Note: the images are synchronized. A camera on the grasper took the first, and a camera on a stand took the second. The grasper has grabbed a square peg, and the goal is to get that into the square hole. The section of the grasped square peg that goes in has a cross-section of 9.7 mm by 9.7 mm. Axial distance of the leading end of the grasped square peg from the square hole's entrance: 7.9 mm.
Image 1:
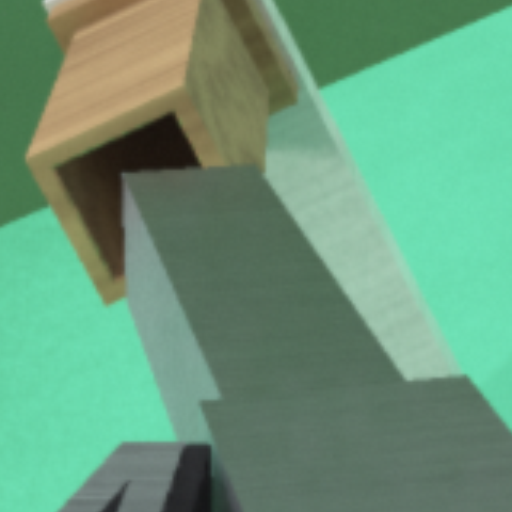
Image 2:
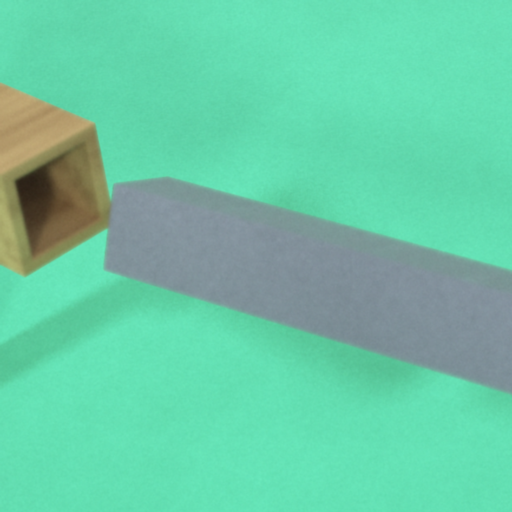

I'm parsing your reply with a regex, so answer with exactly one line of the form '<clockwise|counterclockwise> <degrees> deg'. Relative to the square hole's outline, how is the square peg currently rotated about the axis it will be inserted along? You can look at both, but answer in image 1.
clockwise 25.2 deg

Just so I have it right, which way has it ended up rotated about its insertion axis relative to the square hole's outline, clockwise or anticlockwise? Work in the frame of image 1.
Clockwise

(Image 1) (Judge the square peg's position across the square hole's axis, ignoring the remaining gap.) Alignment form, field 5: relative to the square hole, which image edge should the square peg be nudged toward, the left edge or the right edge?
Left edge

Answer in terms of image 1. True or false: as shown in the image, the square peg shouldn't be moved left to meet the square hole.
False

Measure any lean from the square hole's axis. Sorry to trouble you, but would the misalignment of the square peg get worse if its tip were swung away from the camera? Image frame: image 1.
Yes
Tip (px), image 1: (190, 231)
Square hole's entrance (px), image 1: (144, 196)
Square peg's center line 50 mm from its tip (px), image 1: (315, 475)
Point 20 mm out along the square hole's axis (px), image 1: (123, 290)
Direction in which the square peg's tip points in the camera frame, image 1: [-0.28, -0.15, 0.95]
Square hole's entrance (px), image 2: (60, 200)
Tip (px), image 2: (133, 221)
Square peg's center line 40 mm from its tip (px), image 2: (449, 312)
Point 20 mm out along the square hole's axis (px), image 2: (183, 258)
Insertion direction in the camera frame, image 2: [-0.76, -0.34, 0.55]
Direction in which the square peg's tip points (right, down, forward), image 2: [-0.87, -0.26, 0.42]
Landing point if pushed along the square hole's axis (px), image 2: (86, 200)
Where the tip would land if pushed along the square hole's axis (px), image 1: (195, 197)

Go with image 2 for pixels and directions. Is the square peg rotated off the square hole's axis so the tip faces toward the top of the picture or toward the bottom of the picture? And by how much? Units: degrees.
Down, 7.4 deg

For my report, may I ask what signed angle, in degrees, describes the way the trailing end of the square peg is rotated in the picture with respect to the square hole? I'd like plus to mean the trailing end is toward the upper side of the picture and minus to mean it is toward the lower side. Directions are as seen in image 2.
+7.4°
